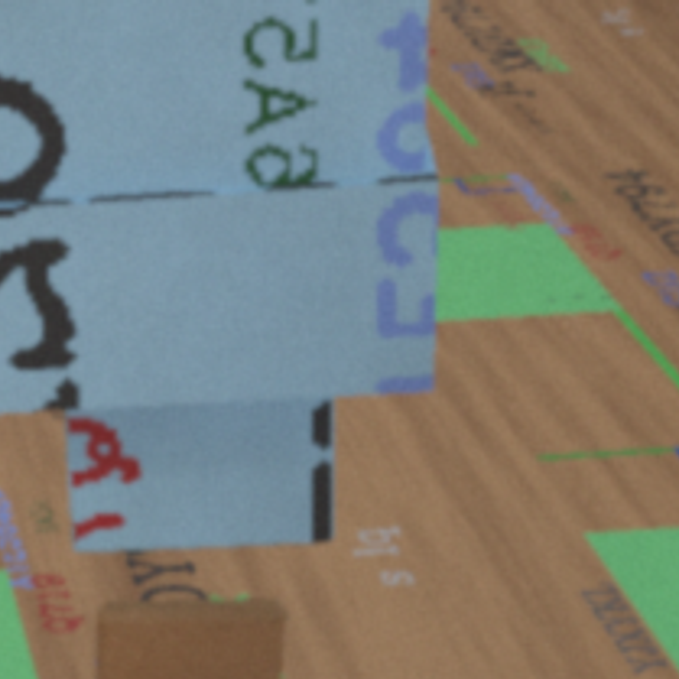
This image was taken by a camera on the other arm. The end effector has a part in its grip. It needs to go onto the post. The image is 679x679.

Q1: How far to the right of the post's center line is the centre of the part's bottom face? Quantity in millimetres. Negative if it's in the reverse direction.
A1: 0.3
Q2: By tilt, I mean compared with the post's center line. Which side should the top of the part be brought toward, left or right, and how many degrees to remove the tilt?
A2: Right, 5°
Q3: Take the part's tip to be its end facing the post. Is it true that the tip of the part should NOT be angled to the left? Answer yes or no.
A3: no
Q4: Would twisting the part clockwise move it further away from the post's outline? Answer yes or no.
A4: Yes
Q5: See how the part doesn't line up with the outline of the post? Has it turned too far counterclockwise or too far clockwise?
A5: clockwise
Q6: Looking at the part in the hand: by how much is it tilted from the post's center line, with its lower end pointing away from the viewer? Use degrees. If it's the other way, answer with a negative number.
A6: -1
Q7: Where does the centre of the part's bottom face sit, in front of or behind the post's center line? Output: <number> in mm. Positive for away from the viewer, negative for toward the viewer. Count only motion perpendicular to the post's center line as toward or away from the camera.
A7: -2.0
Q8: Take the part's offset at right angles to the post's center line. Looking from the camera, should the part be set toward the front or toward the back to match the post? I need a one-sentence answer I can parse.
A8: It should be set toward the back.
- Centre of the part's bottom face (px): (202,527)
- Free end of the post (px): (192,604)
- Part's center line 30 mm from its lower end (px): (189,119)
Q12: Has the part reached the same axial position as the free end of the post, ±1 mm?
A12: No
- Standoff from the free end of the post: 7.6 mm
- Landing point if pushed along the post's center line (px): (196,617)
